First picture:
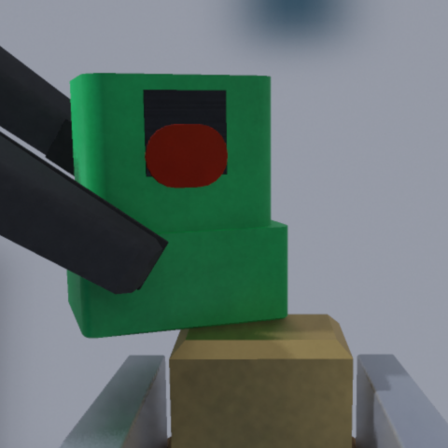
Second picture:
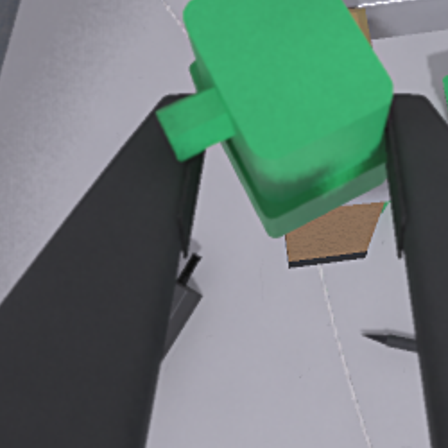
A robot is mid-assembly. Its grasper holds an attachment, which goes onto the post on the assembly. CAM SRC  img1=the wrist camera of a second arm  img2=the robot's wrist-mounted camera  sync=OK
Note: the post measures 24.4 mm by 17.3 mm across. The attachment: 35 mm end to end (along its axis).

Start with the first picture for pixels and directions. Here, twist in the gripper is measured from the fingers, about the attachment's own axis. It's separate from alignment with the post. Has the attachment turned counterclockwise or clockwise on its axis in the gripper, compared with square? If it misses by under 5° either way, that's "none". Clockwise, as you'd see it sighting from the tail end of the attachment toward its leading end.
counterclockwise
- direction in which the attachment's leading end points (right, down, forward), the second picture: [0.00, 0.38, 0.92]
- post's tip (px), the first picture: (260, 326)

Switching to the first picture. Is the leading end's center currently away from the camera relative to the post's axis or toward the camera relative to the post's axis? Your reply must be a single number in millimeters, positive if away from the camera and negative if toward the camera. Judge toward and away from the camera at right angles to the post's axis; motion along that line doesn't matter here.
10.0
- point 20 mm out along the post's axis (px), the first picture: (260, 187)
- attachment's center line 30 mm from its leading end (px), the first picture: (168, 114)
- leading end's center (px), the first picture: (173, 309)
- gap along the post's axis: 0.1 mm
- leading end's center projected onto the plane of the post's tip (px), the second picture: (290, 138)
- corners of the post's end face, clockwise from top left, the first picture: (194, 314), (327, 314), (336, 339), (185, 340)
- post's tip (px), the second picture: (330, 64)
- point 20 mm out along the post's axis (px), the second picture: (333, 11)

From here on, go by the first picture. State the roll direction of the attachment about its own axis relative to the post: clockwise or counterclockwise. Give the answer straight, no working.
counterclockwise

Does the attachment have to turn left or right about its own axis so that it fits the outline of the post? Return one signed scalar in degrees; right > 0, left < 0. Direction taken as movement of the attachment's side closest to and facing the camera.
-20

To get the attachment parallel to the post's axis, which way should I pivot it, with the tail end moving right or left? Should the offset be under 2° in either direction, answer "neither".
neither
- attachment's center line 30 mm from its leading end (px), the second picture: (286, 66)
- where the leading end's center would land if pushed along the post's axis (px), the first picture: (173, 310)
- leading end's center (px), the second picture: (290, 138)

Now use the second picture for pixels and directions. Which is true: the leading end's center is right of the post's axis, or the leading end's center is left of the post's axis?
left

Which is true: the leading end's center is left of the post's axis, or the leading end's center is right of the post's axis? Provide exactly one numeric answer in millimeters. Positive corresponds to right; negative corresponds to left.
-7.0
